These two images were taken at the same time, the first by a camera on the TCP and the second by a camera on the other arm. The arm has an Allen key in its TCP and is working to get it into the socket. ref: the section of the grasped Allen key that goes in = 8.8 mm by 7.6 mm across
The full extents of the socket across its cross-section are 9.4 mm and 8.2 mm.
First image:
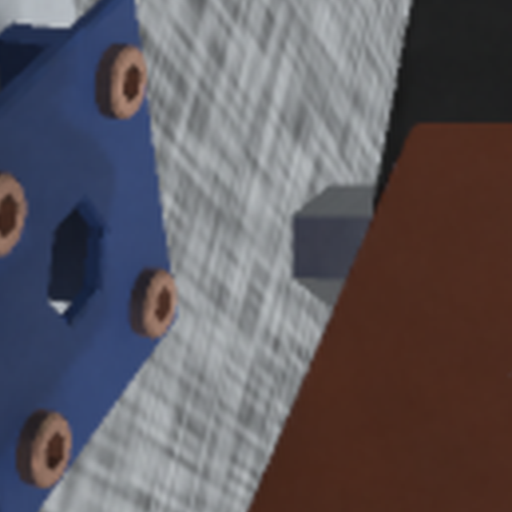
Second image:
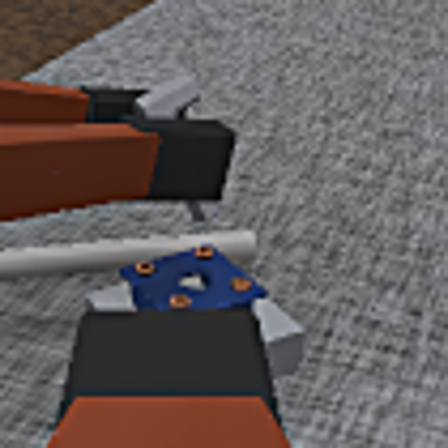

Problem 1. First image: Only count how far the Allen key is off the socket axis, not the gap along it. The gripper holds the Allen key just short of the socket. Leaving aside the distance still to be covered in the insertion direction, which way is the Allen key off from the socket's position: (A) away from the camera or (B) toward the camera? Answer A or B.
A
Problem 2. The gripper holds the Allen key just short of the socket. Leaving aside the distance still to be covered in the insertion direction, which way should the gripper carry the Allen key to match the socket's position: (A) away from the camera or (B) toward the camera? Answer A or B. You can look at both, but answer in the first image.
B
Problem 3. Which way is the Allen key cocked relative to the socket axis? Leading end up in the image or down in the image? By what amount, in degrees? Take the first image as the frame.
down, 4.5 degrees
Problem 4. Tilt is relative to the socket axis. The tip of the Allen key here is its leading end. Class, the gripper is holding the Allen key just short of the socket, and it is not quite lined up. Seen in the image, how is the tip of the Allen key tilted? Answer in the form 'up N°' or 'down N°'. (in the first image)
down 4.5°
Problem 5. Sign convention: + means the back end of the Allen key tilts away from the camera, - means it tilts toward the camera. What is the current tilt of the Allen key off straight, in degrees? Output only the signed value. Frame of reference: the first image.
-25.8
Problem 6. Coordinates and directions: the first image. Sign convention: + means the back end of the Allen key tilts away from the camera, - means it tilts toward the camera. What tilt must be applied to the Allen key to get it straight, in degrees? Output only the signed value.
+25.8
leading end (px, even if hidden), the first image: (323, 245)
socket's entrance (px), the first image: (78, 262)
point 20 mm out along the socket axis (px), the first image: (329, 303)
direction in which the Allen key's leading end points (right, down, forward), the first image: [-0.81, 0.03, 0.59]
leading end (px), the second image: (208, 215)
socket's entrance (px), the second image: (196, 279)
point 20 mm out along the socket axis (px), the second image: (197, 215)
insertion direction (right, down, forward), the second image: [-0.01, 0.74, 0.67]
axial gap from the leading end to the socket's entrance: 18.1 mm
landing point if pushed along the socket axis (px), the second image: (206, 272)
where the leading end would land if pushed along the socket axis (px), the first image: (101, 211)
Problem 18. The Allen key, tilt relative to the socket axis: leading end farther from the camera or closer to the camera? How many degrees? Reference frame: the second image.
closer, 7.5 degrees
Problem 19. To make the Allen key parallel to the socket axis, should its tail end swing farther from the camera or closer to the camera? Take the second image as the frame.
closer
